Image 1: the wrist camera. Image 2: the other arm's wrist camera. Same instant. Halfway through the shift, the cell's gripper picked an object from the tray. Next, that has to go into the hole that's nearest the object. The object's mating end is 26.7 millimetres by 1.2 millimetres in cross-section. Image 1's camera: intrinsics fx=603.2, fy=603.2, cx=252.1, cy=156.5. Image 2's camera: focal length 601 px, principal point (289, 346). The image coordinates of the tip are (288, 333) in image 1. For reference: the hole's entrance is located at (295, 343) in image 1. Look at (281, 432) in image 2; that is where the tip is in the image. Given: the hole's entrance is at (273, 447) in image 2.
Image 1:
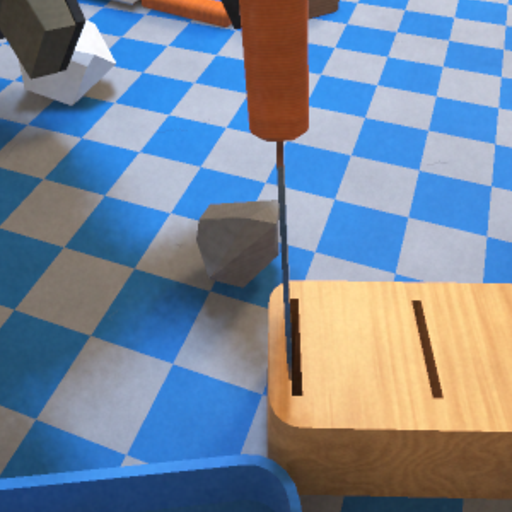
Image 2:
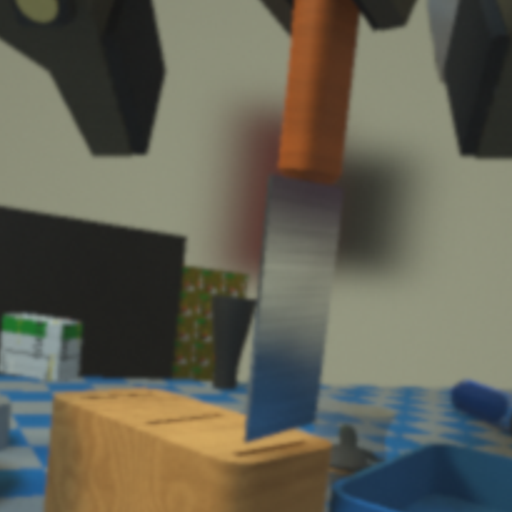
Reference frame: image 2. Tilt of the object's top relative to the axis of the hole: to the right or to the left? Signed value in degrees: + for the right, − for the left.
-1

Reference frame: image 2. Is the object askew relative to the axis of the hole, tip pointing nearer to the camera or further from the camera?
further

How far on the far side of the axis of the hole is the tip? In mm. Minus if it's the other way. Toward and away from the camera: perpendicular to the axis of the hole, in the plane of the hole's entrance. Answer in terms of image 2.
-1.0

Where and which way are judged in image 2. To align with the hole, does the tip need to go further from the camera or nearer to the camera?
further

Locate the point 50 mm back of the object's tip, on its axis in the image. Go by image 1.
(281, 172)

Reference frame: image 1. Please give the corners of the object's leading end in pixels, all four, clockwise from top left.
(286, 293), (288, 293), (291, 380), (289, 380)

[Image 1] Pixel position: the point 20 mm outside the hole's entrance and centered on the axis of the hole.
(299, 295)

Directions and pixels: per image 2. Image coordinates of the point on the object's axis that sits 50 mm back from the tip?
(303, 230)

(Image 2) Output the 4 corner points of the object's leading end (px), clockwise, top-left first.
(243, 442), (313, 422), (314, 422), (245, 443)

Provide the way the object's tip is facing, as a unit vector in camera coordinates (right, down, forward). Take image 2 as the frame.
[-0.11, 0.97, 0.20]

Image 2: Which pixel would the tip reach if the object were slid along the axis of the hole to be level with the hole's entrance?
(279, 449)

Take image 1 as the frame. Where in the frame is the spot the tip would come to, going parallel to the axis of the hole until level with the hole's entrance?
(288, 344)
